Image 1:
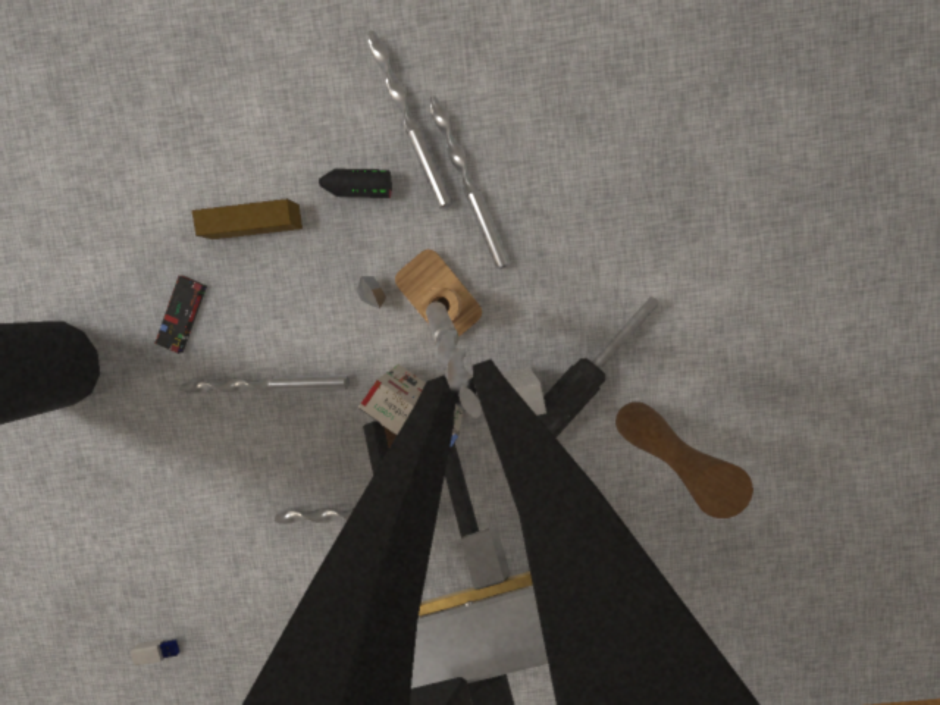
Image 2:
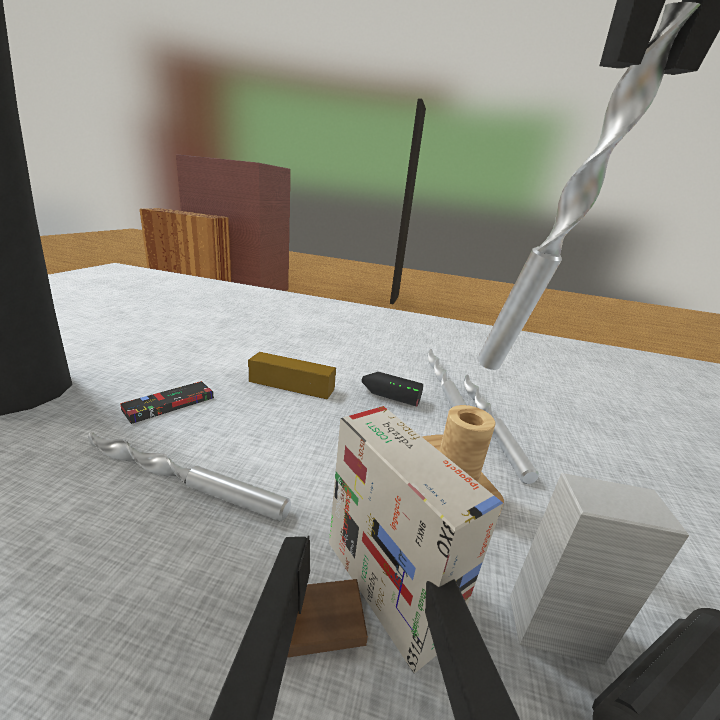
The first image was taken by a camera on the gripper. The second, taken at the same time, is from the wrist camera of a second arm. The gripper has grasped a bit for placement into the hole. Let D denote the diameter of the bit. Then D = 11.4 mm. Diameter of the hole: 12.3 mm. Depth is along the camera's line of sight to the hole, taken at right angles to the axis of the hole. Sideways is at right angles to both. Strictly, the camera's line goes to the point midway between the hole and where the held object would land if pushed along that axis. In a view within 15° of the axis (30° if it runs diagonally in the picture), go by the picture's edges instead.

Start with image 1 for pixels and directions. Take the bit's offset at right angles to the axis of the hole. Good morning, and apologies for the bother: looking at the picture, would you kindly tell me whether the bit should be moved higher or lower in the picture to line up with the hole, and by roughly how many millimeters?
Higher, by 3 mm
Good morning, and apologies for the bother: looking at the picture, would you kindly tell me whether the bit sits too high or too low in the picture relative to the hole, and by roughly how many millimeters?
Too low, by 3 mm
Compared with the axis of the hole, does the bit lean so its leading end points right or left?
Left
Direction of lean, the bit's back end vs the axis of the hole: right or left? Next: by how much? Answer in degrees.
10° right
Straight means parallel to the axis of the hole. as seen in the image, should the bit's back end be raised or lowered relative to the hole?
it should be raised.
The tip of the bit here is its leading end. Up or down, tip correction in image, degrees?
Down 11°
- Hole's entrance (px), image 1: (440, 306)
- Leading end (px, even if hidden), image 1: (436, 311)
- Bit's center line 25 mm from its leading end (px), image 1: (440, 322)
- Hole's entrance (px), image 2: (471, 417)
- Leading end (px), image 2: (487, 363)
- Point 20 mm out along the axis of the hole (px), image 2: (480, 383)
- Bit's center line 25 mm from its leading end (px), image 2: (511, 320)
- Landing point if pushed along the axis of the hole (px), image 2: (472, 419)
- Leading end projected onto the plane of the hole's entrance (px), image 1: (441, 310)
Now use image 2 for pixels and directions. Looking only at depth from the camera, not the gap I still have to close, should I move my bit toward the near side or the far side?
Toward the far side.
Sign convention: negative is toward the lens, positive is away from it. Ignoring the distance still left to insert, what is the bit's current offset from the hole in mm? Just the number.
-3
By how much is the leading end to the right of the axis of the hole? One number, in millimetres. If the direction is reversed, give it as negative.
1
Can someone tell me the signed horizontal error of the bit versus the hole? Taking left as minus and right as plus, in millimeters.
+1 mm
